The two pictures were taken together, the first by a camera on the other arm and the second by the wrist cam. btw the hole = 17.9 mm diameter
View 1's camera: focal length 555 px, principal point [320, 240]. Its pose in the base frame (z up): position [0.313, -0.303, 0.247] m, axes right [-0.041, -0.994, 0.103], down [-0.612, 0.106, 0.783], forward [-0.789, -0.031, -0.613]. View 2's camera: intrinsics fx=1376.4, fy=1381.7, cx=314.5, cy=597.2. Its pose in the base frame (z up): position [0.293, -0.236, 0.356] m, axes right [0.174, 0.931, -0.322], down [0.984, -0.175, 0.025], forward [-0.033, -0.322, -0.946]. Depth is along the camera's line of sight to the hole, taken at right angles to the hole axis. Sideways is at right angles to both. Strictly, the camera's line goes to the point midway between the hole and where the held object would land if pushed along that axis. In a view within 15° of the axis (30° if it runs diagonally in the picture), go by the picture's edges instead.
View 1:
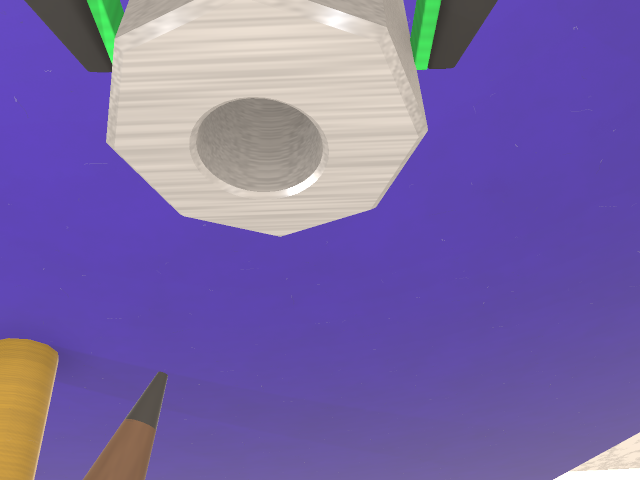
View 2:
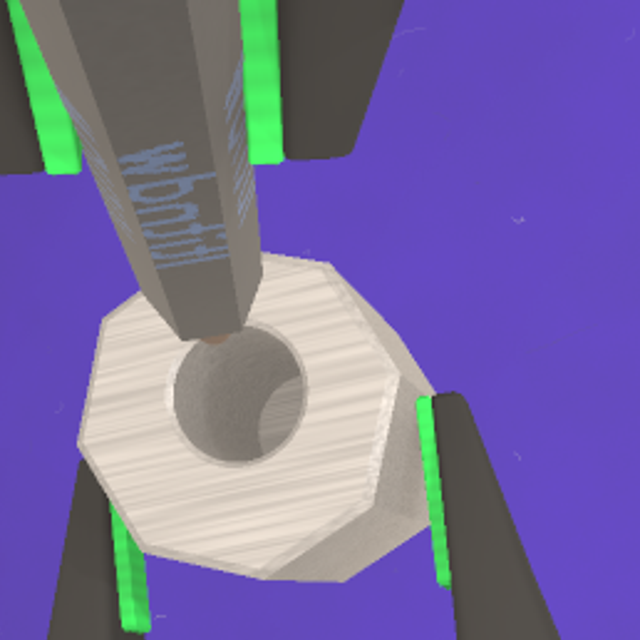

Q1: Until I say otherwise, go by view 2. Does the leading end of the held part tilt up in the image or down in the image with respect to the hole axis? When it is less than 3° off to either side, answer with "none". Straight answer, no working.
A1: Down
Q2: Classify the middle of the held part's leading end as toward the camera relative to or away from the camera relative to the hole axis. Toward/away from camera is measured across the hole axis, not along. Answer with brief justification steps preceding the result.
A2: View 2: leading end at [217, 341], hole at [235, 393]
View 1: leading end at [162, 374], hole at [259, 153]
Let g be the gap along the axis, d the offset away from view 2's camera, and s the offset downward in view 2
s ≈ -4.3 mm
In view 2 it looks 4.0 mm out along the axis: 0.32 g + 0.95 d + 0.03 s = 4.0
In view 1 it looks 23.4 mm out along the axis: 0.69 g + 0.34 d - 0.64 s = 23.4
Solving: g = 33.3 mm, d = -6.9 mm
=> Toward
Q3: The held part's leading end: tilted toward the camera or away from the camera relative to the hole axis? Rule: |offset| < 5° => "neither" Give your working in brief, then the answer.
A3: Leading end at [217, 341]
50 mm back along its center line: [175, 174]
If it were straight, that would be at [1, 216]
The difference has a component of 128.2 px toward the camera
At about 13.21 px/mm, that's 128.2 / 13.21 = 9.7 mm
Its back end leans asin(9.7 / 50) = 11° that way, so its leading end points away from the camera
=> Away
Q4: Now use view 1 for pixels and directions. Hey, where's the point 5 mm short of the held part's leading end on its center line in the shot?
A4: [142, 420]
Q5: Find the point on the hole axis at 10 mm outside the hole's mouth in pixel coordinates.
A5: [255, 207]
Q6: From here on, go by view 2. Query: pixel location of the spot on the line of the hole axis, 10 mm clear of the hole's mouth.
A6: [212, 381]
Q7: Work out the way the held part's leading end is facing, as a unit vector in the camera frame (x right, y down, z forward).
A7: [-0.01, 0.05, 1.00]
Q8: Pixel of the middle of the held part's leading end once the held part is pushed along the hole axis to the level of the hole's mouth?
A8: [295, 387]
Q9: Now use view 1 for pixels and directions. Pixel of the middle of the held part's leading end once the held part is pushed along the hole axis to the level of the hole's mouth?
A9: [201, 150]
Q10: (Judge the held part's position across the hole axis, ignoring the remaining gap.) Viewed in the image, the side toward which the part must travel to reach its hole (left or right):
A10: Right
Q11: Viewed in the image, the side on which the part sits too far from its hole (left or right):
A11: Left
